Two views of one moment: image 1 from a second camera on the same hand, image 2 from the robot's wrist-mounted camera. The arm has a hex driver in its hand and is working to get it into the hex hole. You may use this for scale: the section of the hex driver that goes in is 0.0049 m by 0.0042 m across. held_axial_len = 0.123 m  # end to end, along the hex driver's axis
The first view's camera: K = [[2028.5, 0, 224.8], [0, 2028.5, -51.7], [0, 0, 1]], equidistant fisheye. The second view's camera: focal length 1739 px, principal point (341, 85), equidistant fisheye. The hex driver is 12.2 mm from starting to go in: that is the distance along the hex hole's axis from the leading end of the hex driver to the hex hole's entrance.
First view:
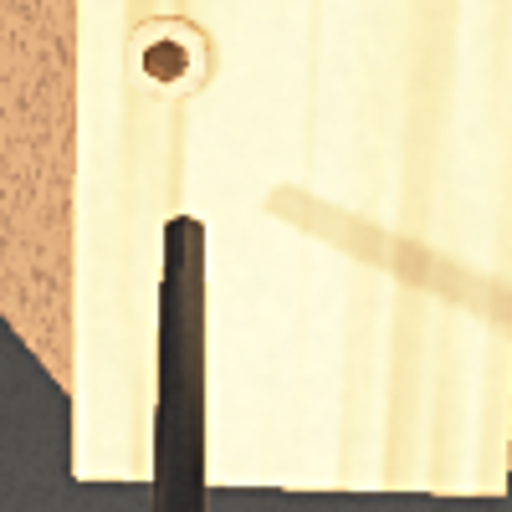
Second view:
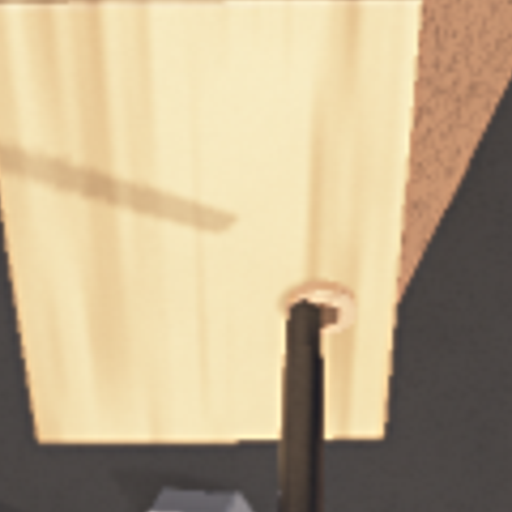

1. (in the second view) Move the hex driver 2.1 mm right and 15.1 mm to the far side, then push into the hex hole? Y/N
No. Tilt the hex driver's rear end 2° right and 16° to the far side, pivoting on its tip. Then make that move, and slide it straight in.

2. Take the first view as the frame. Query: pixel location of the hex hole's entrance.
(166, 60)

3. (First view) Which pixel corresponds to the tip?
(184, 230)

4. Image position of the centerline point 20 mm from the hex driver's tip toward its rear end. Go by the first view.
(182, 349)

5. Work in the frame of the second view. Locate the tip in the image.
(304, 313)

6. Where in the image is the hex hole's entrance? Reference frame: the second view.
(322, 315)

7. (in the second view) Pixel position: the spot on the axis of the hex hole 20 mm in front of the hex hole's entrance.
(330, 438)

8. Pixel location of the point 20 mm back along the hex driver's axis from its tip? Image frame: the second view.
(303, 415)

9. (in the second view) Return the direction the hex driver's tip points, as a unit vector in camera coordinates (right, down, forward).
[-0.01, -0.45, 0.89]

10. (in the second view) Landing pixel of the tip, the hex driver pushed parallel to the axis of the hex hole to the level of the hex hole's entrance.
(300, 239)

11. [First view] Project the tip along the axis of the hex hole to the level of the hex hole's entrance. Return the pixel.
(191, 194)
